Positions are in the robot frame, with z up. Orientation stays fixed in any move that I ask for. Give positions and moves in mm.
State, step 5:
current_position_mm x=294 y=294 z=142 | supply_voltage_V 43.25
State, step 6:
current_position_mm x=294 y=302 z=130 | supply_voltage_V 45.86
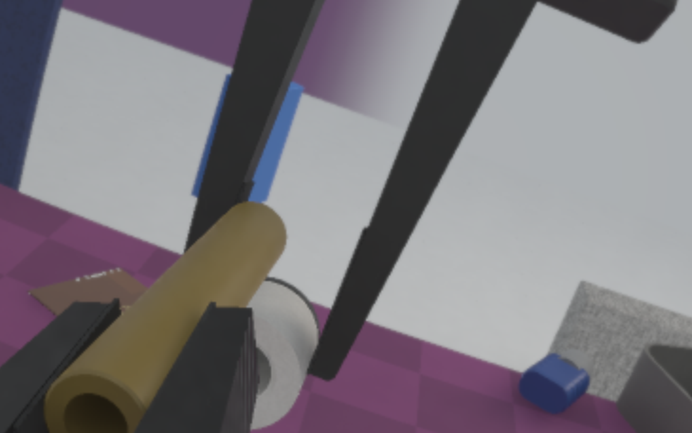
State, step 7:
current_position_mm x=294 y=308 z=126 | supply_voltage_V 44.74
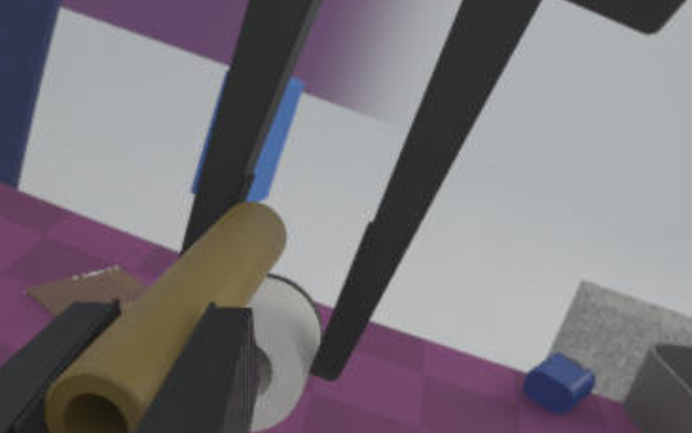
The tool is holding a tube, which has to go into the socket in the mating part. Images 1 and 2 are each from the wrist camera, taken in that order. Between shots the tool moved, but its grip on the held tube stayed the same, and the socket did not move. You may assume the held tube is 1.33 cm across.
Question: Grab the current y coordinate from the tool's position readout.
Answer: 308

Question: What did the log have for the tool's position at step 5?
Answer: x=294 y=294 z=142

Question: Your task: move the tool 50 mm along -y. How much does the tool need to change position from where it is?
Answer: x=0 y=-50 z=0
